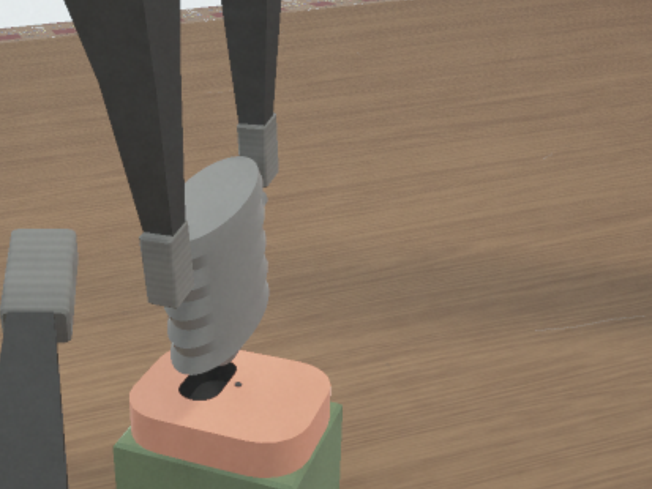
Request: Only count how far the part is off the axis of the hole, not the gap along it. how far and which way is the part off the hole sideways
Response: 4.2 mm right

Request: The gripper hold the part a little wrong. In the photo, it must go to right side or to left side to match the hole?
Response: Left side

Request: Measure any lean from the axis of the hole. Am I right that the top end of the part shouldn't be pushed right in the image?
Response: No

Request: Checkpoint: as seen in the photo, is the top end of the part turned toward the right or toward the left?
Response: left

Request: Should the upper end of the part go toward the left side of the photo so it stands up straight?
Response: No

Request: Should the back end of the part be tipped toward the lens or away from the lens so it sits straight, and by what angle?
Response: Away from the lens, 8°

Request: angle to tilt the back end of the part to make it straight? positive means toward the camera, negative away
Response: -8°

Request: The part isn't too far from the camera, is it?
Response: No, it isn't.

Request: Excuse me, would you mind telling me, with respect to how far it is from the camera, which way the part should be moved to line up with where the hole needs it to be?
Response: Farther from the camera
